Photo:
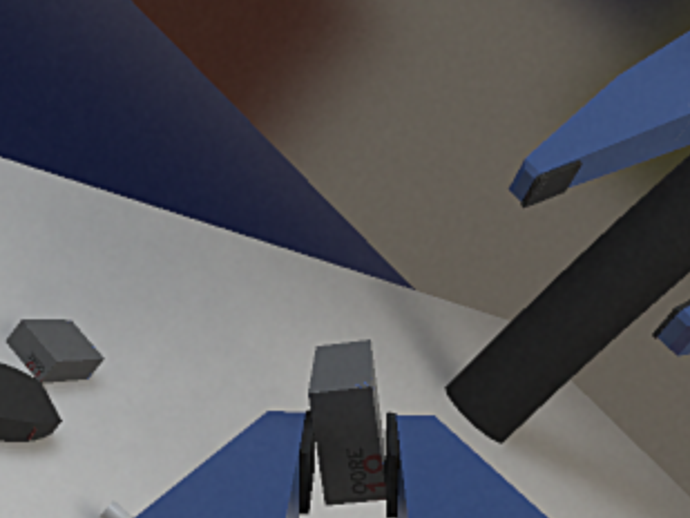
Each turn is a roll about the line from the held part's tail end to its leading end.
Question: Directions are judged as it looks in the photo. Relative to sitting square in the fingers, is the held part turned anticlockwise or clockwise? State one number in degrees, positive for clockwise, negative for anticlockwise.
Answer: -9
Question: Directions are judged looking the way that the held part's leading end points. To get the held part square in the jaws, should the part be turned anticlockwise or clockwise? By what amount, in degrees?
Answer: Clockwise, 9°
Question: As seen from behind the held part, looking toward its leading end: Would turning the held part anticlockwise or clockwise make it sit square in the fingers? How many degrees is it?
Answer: Clockwise, 9°
